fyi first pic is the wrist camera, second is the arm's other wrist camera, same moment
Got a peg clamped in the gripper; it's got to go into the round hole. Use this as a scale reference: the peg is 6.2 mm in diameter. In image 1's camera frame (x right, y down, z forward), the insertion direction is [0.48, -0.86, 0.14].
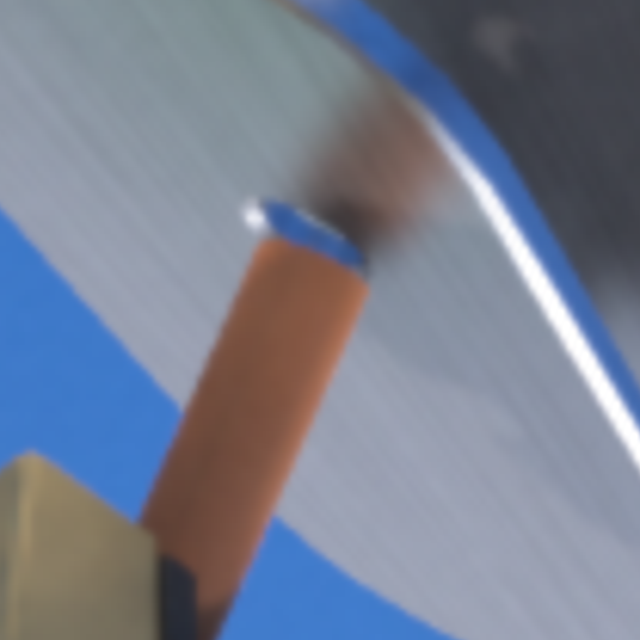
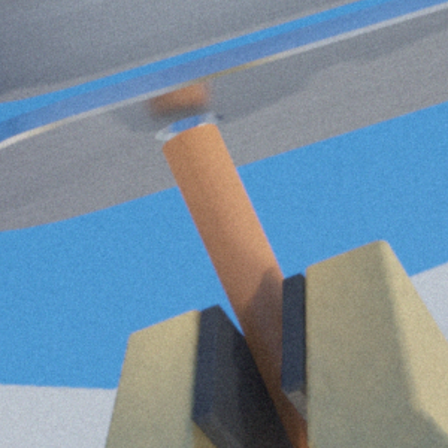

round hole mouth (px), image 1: (307, 241)
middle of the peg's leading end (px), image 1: (313, 269)
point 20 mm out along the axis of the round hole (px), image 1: (116, 574)
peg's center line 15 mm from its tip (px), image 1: (196, 536)
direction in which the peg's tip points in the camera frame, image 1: [0.39, -0.91, 0.11]
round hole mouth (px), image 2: (189, 126)
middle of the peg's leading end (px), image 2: (189, 138)
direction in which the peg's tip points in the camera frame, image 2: [-0.41, -0.91, 0.09]
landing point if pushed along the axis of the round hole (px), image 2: (184, 124)
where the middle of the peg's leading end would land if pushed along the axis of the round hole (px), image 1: (327, 243)

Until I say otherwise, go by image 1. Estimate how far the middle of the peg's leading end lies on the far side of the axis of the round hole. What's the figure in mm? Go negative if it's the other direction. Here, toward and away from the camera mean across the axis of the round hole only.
-1

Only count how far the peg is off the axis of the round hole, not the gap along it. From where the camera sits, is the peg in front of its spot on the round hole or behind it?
in front

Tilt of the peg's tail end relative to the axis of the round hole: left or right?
right

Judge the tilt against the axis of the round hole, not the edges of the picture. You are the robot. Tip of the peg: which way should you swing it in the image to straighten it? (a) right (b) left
a

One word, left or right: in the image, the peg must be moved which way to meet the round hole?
left

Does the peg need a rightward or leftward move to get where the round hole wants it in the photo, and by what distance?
Leftward, 1 mm

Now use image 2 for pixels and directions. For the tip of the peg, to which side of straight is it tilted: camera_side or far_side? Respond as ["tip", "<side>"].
["tip", "far_side"]

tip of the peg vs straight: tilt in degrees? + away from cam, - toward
+4°
